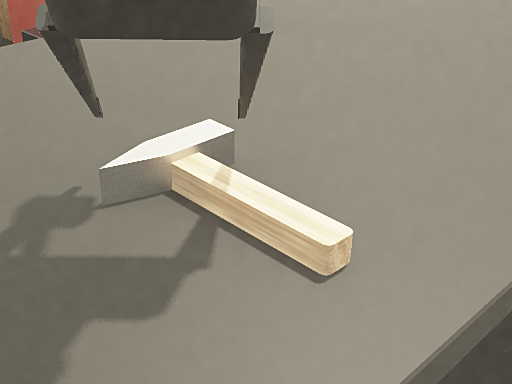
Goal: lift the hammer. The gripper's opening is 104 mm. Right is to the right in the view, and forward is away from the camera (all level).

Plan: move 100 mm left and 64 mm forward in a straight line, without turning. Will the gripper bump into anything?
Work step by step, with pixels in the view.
Path of the gripper's tip: [170, 116] to [61, 84]
Height above the table: 54 mm to 54 mm
Nothing is in the way.
Answer: No
